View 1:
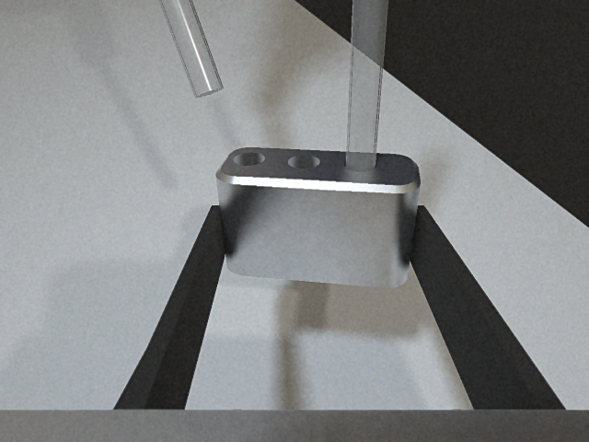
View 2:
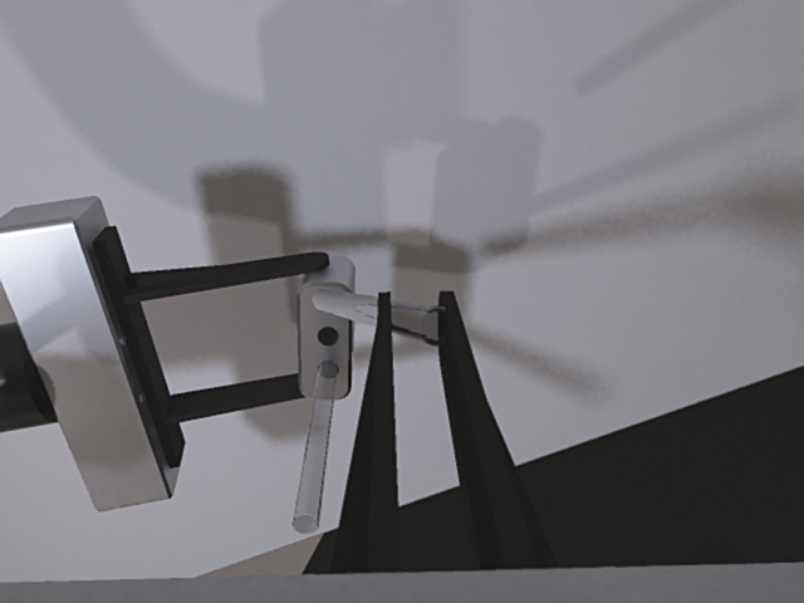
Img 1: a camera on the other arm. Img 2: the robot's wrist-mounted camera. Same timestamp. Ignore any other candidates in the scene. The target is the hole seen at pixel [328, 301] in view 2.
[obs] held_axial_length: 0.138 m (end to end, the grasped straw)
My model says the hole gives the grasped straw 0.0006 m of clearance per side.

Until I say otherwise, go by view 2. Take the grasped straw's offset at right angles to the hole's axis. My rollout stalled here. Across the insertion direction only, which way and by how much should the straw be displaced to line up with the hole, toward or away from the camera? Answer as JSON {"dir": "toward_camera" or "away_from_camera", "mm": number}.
{"dir": "away_from_camera", "mm": 11.0}
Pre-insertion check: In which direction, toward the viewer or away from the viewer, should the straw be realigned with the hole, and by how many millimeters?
Away from the viewer, 11.0 mm
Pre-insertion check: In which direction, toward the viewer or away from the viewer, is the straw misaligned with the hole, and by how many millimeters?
Toward the viewer, 11.0 mm
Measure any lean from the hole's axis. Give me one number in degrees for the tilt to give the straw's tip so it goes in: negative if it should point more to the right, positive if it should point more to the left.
-12°
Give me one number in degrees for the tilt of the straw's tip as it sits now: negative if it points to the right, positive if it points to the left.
+12°
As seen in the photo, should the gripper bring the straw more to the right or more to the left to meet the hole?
It should bring it more to the right.
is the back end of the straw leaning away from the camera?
no
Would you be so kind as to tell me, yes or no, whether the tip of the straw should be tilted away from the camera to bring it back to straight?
No
